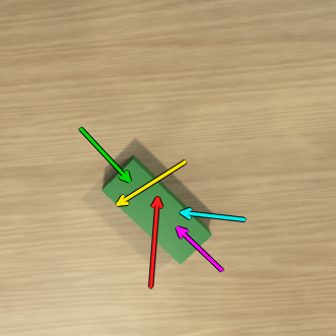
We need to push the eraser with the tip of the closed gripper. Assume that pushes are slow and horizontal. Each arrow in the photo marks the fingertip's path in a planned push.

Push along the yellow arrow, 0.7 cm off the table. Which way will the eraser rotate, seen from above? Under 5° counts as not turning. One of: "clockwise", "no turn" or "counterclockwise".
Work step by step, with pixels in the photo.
The push goes from (184, 162) to (118, 204).
In the photo, it goes mostly left.
The center of mass is at (156, 209).
The push's line passes above the center of mass.
Pushing left, above the center of mass, turns it counterclockwise.
Answer: counterclockwise
